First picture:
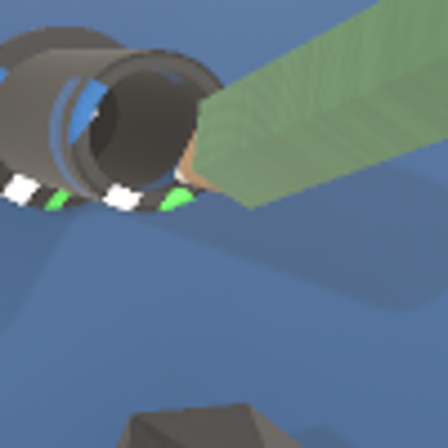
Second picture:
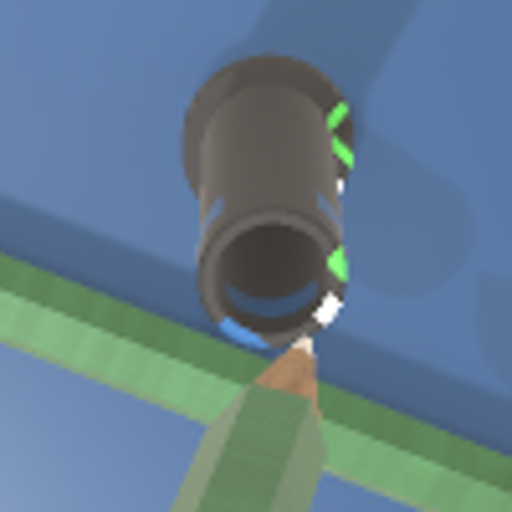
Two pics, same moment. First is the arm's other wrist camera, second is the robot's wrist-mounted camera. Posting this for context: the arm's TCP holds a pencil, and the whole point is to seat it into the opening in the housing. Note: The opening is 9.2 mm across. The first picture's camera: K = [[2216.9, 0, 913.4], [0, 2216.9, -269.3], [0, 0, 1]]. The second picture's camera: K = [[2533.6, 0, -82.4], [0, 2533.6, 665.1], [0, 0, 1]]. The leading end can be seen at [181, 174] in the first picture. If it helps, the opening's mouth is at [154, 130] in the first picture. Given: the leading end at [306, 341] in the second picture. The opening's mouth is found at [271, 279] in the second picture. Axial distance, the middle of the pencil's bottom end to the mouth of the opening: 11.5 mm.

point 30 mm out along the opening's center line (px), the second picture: [276, 424]
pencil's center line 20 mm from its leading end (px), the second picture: [267, 440]
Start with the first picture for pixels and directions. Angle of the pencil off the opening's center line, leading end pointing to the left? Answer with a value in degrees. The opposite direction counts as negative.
0
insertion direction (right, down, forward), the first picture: [-0.52, 0.12, 0.85]
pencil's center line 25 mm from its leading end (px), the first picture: [279, 129]
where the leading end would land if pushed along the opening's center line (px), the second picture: [302, 290]
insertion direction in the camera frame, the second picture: [0.11, -0.46, 0.88]
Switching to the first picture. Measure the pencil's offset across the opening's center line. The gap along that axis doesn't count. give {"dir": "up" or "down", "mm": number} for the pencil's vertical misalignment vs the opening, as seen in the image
{"dir": "down", "mm": 2.5}
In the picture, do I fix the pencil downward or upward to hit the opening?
Fix it upward in the picture.
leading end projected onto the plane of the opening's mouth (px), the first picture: [144, 166]
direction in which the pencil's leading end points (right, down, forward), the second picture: [0.26, -0.45, 0.86]
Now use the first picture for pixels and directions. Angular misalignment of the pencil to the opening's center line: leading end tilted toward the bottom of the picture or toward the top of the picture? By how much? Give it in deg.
9 deg down
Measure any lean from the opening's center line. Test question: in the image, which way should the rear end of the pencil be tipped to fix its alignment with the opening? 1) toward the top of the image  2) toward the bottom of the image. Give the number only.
2
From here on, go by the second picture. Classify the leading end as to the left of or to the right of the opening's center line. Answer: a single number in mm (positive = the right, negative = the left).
+2.4
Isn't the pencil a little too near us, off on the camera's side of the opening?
No
